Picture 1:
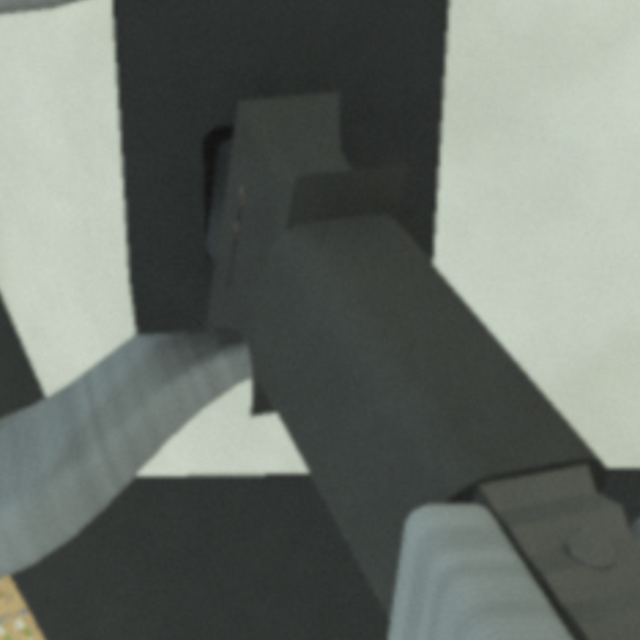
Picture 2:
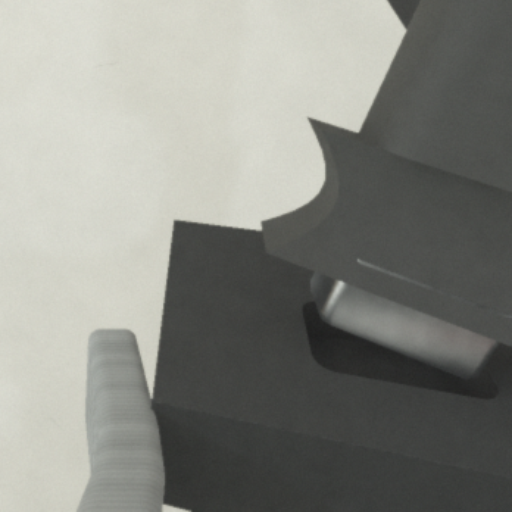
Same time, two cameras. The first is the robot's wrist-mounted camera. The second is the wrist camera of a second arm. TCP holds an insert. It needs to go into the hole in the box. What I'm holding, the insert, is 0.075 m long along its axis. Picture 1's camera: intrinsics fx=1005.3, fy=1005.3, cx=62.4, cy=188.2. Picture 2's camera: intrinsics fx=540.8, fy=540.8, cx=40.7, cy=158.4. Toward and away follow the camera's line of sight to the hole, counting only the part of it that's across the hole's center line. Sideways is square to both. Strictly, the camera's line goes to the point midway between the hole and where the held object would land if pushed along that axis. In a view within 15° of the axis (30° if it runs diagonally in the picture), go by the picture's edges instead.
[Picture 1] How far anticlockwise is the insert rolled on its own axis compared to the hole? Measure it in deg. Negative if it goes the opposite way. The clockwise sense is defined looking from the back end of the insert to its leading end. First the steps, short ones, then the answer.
Across its leading end, its midline runs from (212, 196) to (286, 188)
Matched to the hole, that would run from (212, 199) to (287, 185)
So it's rolled about 5° clockwise
Final answer: -5
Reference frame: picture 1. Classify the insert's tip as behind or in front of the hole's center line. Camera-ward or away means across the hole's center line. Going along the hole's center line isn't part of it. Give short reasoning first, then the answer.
Picture 1: leading end at (250, 192), hole at (254, 195)
Picture 2: leading end at (383, 329), hole at (390, 345)
Let g be the gap along the axis, d the offset away from picture 1's camera, and s the offset to the right in picture 1
s ≈ -0.3 mm
In picture 1 it looks -0.6 mm out along the axis: 0.4 g + 0.91 d = -0.6
In picture 2 it looks 1.4 mm out along the axis: 0.79 g + 0.44 d + 0.42 s = 1.4
Solving: g = 3.0 mm, d = -2.0 mm
Final answer: in front
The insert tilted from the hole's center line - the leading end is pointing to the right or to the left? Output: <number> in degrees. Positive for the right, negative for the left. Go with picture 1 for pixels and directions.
-6
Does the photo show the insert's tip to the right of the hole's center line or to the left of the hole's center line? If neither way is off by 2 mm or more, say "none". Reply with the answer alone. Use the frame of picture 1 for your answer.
none
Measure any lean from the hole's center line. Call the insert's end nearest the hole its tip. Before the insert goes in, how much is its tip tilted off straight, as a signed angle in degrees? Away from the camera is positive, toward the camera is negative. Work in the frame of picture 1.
-18°
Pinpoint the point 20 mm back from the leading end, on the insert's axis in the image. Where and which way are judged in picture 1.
(315, 288)
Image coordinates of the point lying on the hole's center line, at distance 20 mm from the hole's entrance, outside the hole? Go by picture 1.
(284, 259)
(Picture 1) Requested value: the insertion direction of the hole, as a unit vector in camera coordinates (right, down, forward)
[0.00, -0.36, 0.93]
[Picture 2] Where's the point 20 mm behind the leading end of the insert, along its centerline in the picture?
(461, 187)
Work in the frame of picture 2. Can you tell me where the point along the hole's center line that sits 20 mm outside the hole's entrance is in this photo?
(435, 213)
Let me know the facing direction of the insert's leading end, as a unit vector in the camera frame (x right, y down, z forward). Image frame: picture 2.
[-0.27, 0.92, 0.29]
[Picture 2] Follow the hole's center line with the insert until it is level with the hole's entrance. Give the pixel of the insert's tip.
(377, 348)
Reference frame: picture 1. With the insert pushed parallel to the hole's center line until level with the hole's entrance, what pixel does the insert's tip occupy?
(246, 183)
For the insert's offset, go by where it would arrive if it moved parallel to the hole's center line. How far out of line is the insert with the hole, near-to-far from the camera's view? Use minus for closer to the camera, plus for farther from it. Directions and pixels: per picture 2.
-1.7 mm
